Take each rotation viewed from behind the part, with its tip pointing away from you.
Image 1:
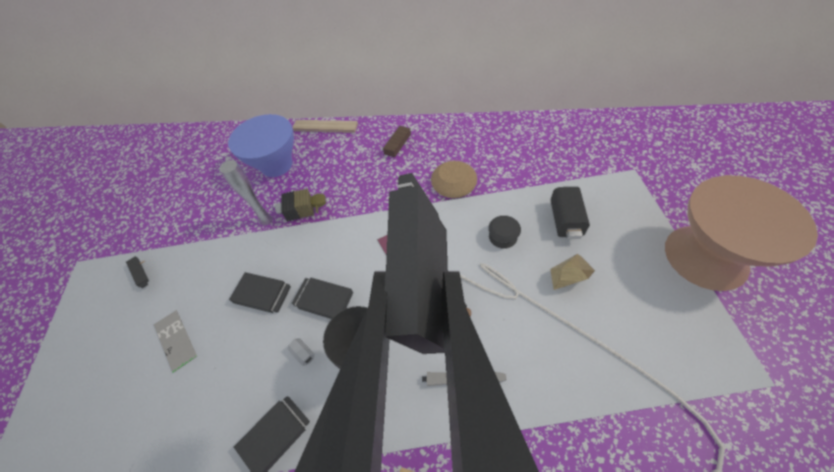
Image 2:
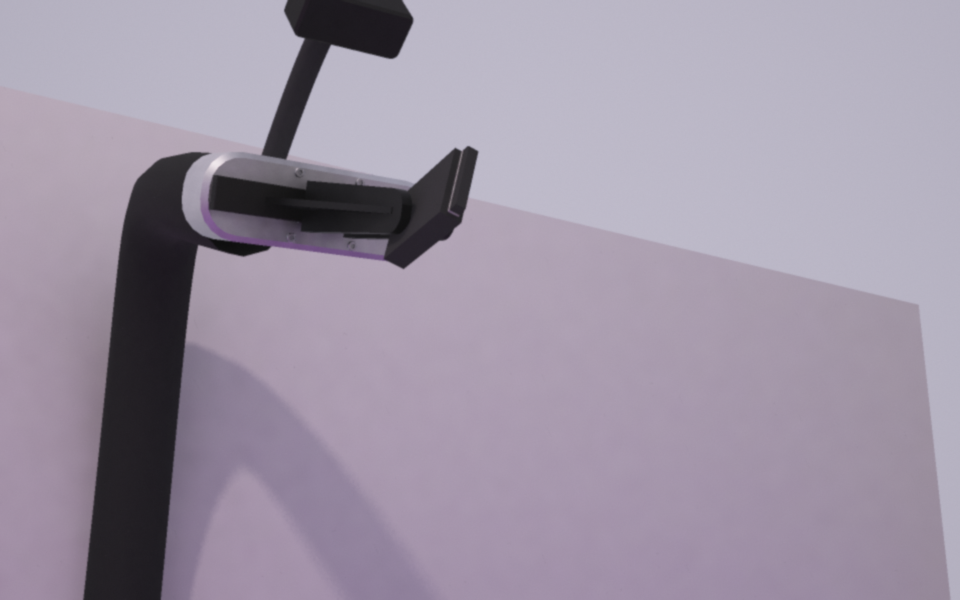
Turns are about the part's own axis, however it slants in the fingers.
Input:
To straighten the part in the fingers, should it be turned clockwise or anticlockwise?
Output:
clockwise
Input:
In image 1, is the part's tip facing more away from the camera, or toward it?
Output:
away
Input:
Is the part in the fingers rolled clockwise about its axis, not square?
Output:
no
